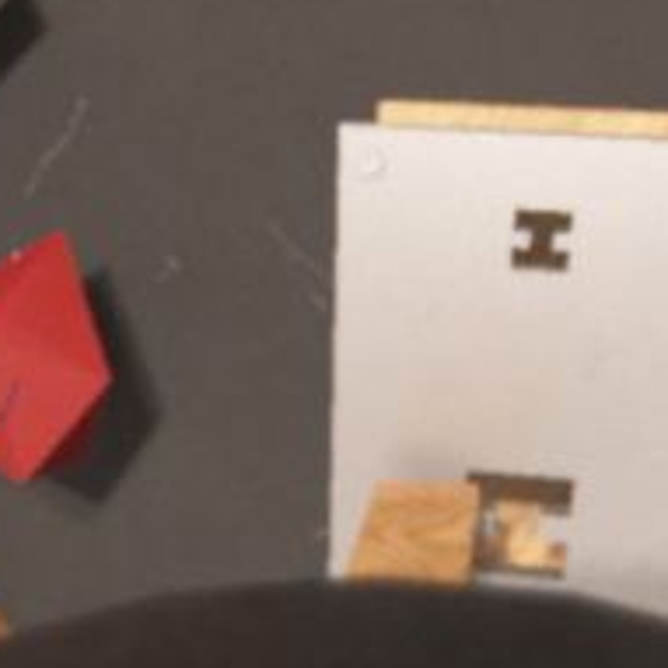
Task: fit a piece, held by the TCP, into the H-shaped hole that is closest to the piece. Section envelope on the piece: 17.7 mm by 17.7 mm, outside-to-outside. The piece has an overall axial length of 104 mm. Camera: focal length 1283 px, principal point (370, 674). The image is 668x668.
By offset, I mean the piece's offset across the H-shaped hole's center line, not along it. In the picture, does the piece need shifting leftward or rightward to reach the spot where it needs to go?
It needs shifting rightward.
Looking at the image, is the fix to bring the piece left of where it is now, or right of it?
The fix is to bring it right.
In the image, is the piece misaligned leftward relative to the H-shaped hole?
Yes
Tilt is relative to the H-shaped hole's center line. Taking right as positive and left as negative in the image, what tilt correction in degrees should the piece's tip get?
3°
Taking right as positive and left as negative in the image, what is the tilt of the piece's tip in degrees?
-3°
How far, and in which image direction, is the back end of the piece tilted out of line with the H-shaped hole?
3° to the right
